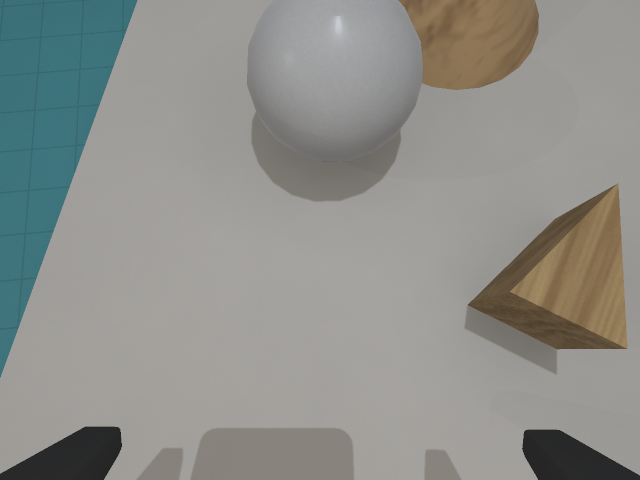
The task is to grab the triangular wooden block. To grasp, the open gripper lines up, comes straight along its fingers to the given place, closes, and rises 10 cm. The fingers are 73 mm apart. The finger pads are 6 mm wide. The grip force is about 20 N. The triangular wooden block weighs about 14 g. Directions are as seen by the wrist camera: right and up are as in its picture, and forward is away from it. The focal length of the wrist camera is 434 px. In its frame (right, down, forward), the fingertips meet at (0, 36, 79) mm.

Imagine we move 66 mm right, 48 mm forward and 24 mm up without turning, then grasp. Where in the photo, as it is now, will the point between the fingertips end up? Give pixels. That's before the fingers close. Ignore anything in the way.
(545, 281)

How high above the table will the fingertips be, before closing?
23 mm

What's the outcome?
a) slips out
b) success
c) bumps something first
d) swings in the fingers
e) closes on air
b
